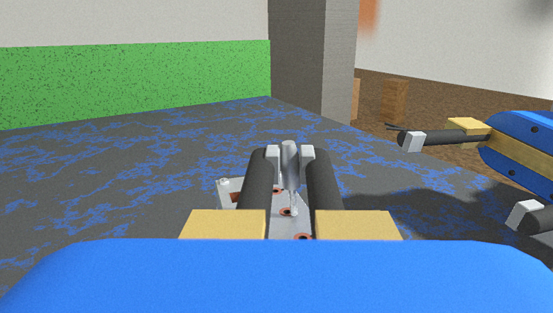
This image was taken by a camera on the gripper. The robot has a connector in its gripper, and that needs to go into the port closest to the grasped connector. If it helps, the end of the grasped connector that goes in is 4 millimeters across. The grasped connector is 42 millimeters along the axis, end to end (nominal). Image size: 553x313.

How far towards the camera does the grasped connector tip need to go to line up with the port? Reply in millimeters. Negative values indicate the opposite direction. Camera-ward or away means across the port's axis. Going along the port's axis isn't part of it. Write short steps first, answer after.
Lower end at x=294, y=214, port at x=287, y=211
Gap along the axis ≈ 1.3 mm
Pushed straight in, it lands at x=294, y=216
Its miss has a component of 4.6 px closer to the camera
Scale that way ≈ 1.02 px/mm
Offset = 4.6 / 1.02 = 4.5 mm
Answer: -4.5
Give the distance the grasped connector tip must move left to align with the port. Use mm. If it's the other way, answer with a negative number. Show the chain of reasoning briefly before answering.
Lower end at x=294, y=214, port at x=287, y=211
Gap along the axis ≈ 1.3 mm
Pushed straight in, it lands at x=294, y=216
Its miss has a component of 6.8 px right
Scale that way ≈ 1.82 px/mm
Offset = 6.8 / 1.82 = 3.7 mm
Answer: 3.7
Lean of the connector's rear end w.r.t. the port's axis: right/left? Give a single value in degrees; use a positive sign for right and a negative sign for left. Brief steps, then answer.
Lower end at x=294, y=214
30 mm back along its center line: x=289, y=164
If it were straight, that would be at x=294, y=164
The difference has a component of 4.8 px left
At about 1.97 px/mm, that's 4.8 / 1.97 = 2.4 mm
Its rear end leans asin(2.4 / 30) = 5° that way, so its lower end points right
Answer: -5
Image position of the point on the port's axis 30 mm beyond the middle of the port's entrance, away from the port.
x=287, y=162
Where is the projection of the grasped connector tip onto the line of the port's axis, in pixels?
x=287, y=209
